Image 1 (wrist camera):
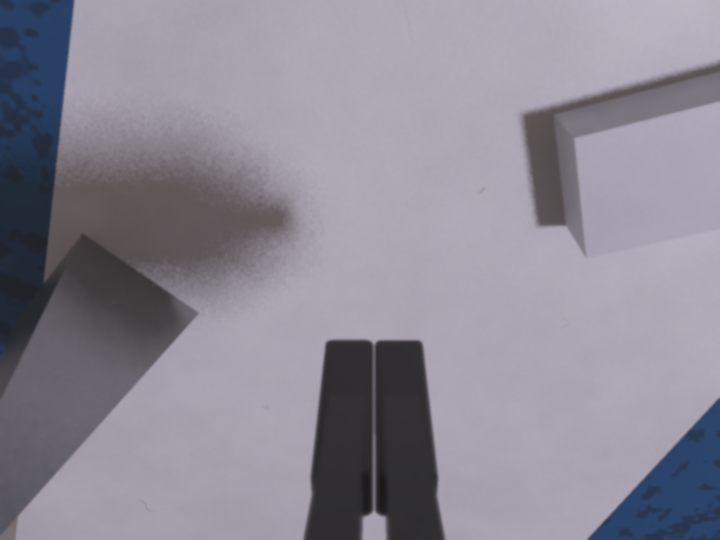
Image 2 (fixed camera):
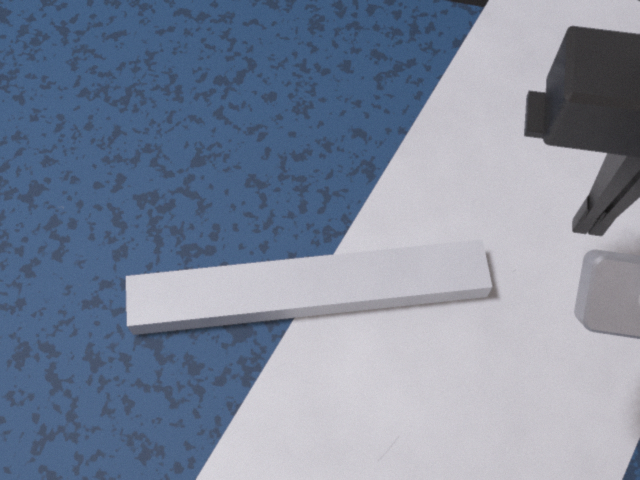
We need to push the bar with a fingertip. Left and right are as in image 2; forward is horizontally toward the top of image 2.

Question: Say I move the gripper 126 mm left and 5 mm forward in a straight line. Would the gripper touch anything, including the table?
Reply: No.
